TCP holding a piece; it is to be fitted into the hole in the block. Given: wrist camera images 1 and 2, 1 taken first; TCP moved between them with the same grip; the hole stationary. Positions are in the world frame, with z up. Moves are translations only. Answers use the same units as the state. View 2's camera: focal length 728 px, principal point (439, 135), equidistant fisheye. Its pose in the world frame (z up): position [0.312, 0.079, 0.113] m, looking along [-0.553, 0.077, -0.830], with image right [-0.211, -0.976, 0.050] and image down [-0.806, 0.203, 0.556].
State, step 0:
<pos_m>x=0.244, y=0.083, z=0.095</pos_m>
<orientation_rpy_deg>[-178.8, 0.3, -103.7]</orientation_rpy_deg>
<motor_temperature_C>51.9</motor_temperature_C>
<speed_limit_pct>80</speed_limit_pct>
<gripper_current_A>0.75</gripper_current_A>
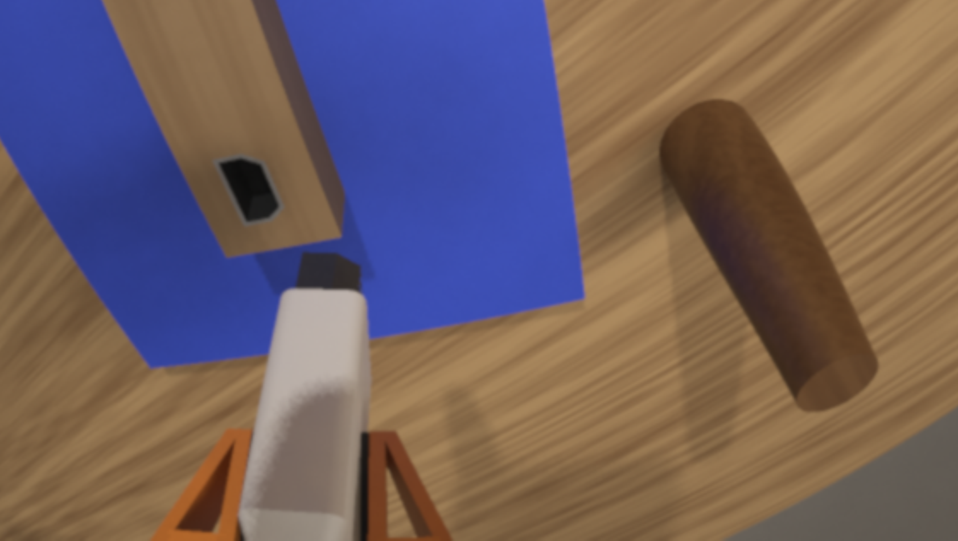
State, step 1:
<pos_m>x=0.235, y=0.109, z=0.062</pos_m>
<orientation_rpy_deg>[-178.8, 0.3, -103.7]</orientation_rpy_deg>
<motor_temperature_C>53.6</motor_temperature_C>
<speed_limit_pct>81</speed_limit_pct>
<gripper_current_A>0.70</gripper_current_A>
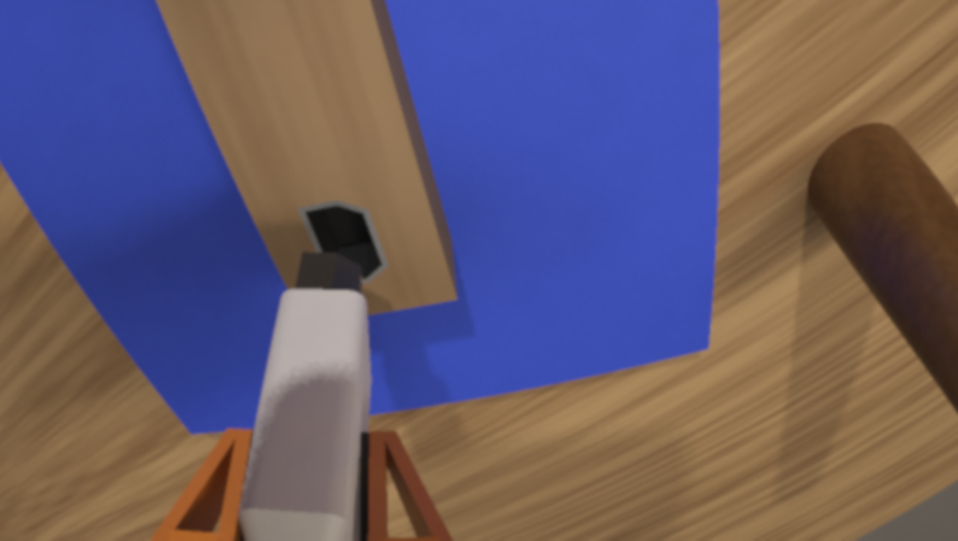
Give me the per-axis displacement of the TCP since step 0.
x=-0.009, y=0.026, z=-0.033

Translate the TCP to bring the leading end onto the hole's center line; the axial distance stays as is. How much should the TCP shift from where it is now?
x=0.000, y=-0.001, z=0.000

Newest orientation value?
[-178.8, 0.3, -103.7]
